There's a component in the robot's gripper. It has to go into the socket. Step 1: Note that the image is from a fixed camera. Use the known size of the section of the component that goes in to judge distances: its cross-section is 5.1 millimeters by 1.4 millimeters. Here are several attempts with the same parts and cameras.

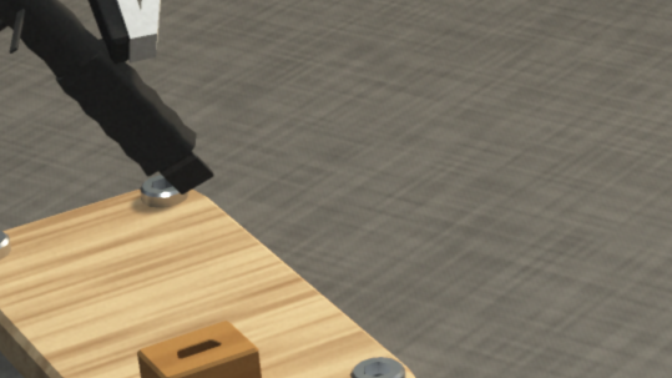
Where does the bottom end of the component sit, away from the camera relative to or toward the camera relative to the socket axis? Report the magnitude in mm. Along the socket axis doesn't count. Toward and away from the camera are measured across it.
away, 3.4 mm
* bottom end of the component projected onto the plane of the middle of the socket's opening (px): [217, 331]

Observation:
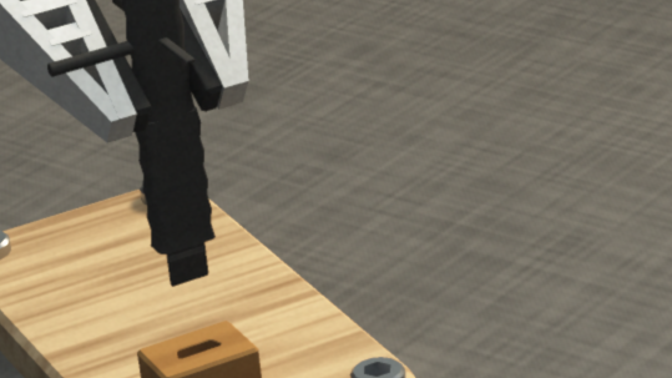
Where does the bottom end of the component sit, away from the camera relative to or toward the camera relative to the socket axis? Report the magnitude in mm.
0.0 mm
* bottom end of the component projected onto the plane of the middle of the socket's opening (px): [197, 348]

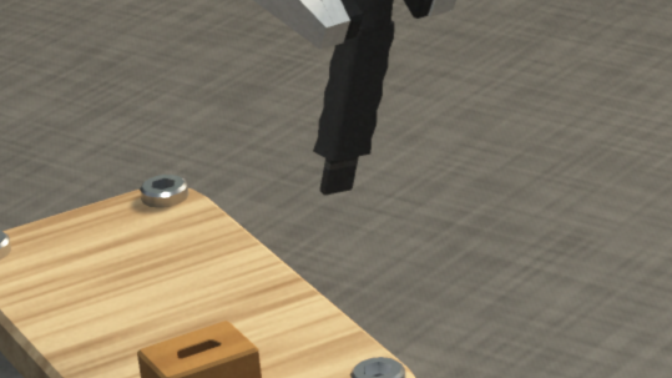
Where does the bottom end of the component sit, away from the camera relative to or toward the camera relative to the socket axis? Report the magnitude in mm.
away, 9.9 mm
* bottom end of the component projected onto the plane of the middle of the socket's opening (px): [344, 292]

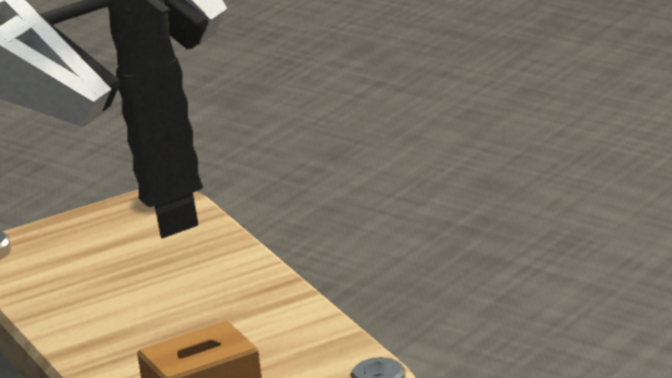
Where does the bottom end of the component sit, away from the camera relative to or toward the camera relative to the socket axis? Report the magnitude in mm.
away, 1.2 mm
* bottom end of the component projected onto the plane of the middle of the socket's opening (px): [193, 344]

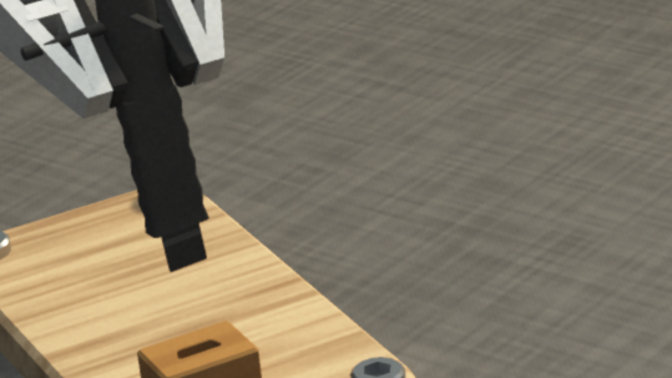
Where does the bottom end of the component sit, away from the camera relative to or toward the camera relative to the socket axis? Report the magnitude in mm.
toward, 0.2 mm
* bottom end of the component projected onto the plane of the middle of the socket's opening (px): [197, 348]

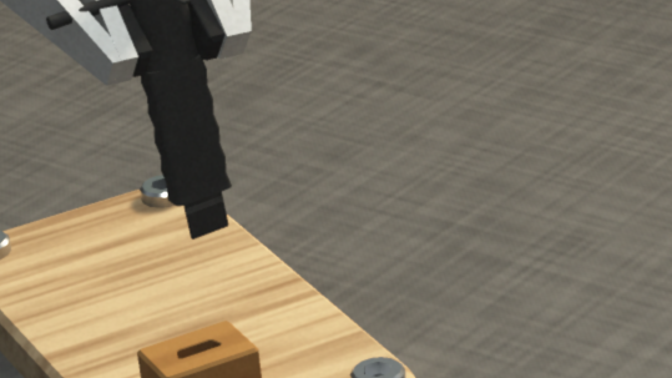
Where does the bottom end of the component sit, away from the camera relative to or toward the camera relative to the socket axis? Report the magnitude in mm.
away, 1.2 mm
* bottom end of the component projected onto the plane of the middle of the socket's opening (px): [222, 340]

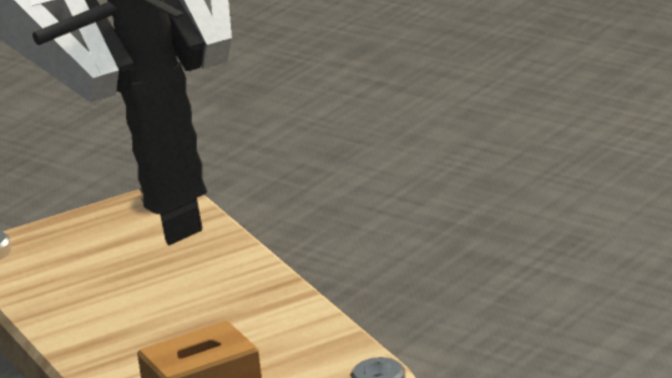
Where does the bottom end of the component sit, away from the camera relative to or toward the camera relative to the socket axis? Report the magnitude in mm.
0.0 mm
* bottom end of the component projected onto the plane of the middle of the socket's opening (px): [197, 348]
